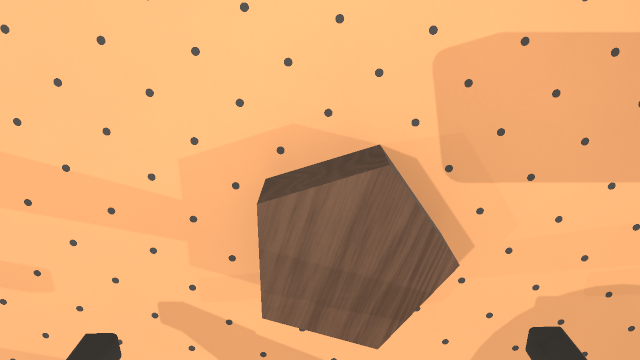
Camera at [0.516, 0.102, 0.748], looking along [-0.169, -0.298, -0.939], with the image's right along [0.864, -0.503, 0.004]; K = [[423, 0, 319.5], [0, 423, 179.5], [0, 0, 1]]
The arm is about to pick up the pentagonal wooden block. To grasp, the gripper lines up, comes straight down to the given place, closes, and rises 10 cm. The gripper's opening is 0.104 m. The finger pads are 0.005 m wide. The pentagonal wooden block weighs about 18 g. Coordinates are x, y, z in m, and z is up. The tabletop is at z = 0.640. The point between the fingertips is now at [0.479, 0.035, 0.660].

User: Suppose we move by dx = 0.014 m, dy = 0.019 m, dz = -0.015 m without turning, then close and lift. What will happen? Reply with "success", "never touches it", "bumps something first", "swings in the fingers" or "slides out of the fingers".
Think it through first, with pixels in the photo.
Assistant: Open fingertips: [138, 234] and [524, 229]
Their height above the table: 0.005 m
Way in: clear.
The fingers overlap it by 0.012 m from their tips.
Width at the pads: 0.046 m
Once gripped, the pads press on it about 20° from head-on.
Weight: about 18 g
Center of mass: [347, 247], 0.004 m horizontally from the middle of where it's gripped
The pads can hold that.
Answer: success
